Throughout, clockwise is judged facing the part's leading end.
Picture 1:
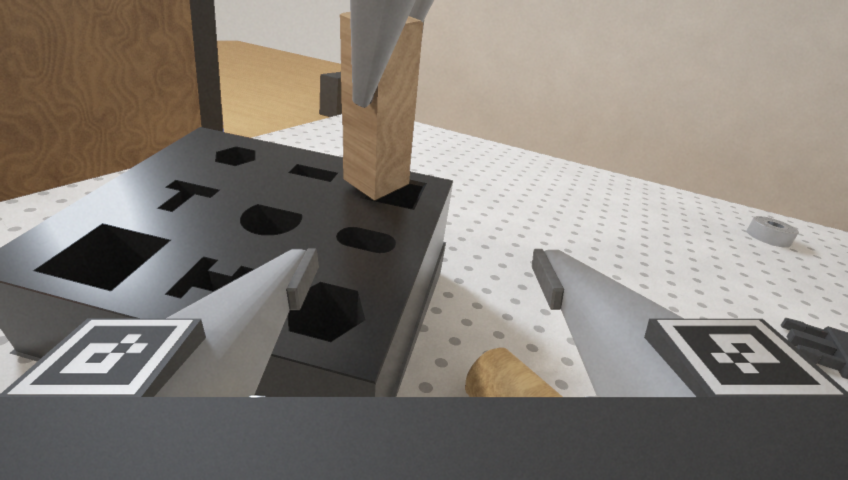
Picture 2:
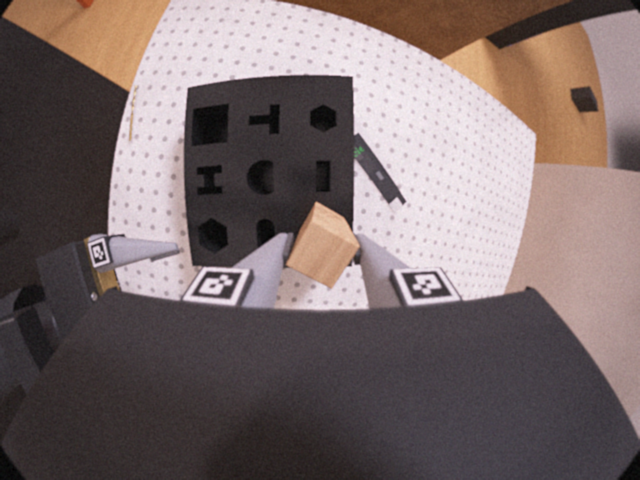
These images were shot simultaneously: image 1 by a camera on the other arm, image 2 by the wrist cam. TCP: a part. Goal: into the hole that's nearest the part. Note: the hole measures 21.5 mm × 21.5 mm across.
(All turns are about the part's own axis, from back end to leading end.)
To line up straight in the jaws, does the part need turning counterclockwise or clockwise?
clockwise

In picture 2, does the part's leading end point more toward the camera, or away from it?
away
